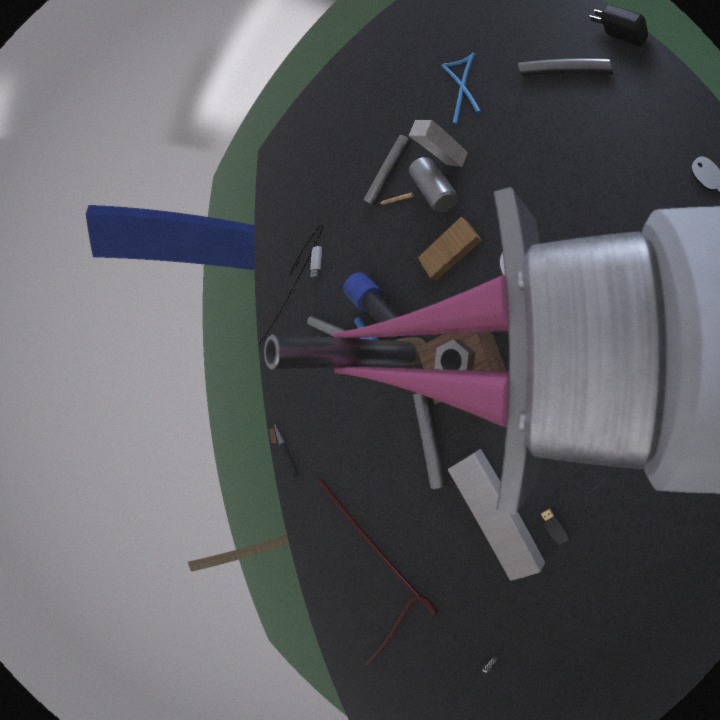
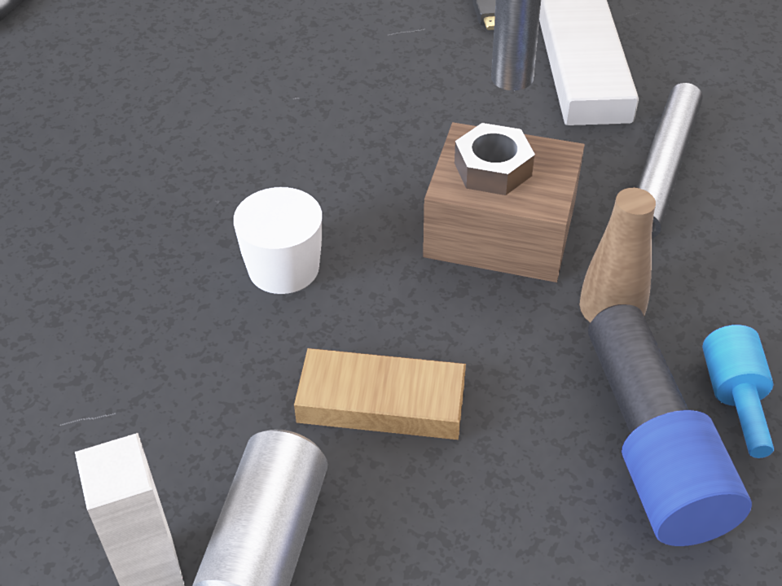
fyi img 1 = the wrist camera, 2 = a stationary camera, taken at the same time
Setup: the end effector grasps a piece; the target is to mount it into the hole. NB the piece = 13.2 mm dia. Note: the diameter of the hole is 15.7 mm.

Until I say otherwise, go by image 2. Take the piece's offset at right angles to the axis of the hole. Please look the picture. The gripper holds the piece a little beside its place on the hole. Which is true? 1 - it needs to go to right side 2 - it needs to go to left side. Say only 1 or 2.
2

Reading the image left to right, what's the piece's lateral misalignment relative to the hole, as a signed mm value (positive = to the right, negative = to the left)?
+4 mm

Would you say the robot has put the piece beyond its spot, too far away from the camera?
No

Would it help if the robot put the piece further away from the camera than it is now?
Yes

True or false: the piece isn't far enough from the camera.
True
